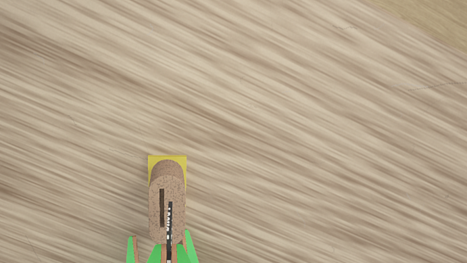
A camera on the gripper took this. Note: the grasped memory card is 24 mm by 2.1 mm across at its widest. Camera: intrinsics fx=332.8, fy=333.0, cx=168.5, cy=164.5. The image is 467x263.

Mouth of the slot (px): (162, 208)
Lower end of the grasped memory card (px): (170, 221)
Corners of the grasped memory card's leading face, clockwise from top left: (168, 201), (172, 201), (172, 240), (168, 240)
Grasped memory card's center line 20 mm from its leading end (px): (169, 240)
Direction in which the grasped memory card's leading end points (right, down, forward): [0.03, -0.32, 0.95]
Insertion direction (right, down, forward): [0.00, -0.32, 0.95]
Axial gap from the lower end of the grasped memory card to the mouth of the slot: 10.8 mm
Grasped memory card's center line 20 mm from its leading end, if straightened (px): (170, 240)
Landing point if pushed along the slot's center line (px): (170, 212)
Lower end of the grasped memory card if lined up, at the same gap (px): (161, 217)
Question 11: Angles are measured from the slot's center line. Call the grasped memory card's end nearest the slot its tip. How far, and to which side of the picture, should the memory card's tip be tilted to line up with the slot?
2° to the left
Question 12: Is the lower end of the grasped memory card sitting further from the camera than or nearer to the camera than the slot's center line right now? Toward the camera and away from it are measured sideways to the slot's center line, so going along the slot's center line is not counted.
Further
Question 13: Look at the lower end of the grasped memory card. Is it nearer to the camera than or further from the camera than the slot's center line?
Further
